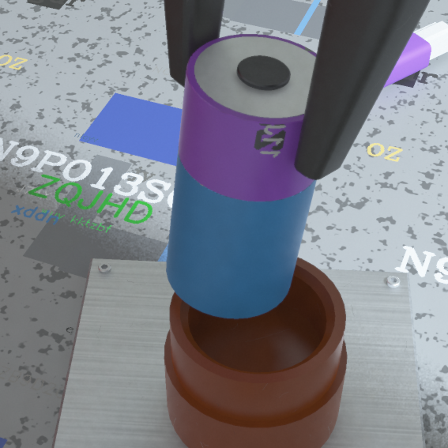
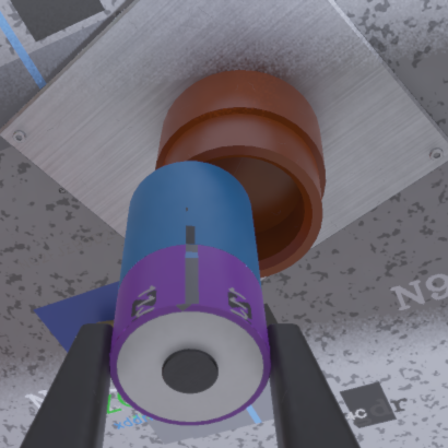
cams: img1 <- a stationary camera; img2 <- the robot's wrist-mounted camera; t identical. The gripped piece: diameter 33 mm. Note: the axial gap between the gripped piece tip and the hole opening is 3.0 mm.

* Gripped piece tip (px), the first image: [228, 272]
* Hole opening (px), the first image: [257, 311]
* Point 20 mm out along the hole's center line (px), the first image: [260, 258]
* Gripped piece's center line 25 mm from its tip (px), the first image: [241, 200]
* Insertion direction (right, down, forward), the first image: [0.02, 0.65, 0.76]
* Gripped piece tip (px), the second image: [190, 215]
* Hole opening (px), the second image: [238, 217]
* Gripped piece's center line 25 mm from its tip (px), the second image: [190, 268]
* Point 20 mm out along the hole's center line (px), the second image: [237, 264]
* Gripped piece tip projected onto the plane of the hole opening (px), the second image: [190, 209]
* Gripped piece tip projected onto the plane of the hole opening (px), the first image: [228, 280]

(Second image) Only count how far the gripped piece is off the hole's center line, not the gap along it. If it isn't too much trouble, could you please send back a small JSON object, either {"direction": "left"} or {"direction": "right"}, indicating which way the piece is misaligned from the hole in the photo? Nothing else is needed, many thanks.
{"direction": "left"}

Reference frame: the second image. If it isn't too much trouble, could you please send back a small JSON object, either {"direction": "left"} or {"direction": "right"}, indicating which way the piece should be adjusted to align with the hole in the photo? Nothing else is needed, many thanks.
{"direction": "right"}

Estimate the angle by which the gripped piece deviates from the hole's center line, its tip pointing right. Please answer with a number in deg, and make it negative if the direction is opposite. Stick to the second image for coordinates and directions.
-3

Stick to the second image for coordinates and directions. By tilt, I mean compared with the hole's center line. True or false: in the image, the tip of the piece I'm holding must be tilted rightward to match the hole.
True

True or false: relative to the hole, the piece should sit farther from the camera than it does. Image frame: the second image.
True

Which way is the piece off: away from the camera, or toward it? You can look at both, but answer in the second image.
toward
